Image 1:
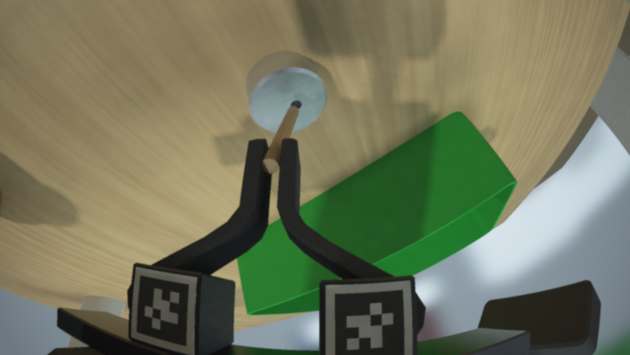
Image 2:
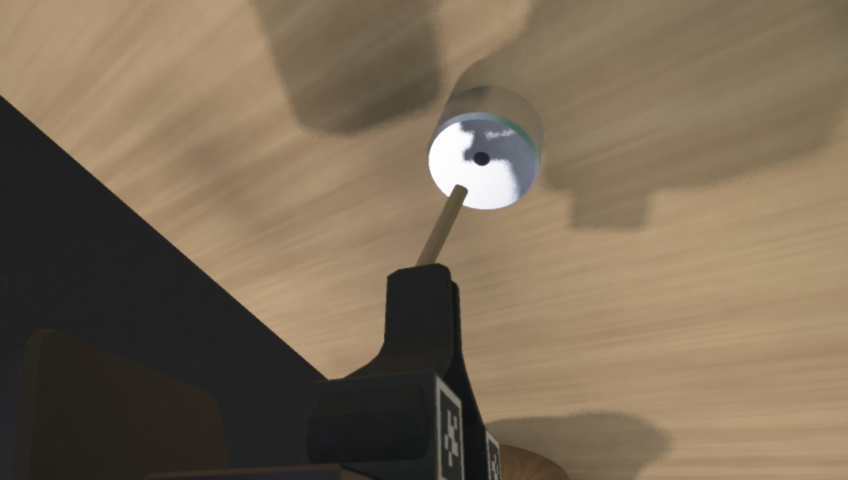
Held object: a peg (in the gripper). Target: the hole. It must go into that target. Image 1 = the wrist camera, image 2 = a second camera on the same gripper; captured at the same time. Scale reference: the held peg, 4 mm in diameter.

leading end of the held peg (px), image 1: (293, 111)
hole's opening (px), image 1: (296, 105)
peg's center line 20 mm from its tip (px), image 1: (281, 137)
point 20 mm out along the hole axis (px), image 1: (309, 140)
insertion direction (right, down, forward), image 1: [-0.28, -0.78, 0.57]
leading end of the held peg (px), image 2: (461, 188)
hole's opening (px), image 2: (481, 159)
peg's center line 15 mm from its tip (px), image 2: (437, 238)
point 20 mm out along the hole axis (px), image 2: (468, 205)
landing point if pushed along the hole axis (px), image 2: (467, 169)
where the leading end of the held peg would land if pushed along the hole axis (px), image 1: (288, 97)

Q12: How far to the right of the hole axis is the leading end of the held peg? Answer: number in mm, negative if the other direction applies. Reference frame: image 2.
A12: -2.8

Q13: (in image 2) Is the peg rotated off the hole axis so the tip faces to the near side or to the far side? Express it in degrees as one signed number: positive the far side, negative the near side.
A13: -26

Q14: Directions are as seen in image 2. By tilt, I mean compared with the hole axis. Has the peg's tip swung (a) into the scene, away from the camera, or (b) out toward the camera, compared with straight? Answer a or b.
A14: b

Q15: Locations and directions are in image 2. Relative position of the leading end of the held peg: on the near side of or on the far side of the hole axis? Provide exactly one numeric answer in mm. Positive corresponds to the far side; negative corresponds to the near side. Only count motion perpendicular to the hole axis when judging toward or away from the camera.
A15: +4.3

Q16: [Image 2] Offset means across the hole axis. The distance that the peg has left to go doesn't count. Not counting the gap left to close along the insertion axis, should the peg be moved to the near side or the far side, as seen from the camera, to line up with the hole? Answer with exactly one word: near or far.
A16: near
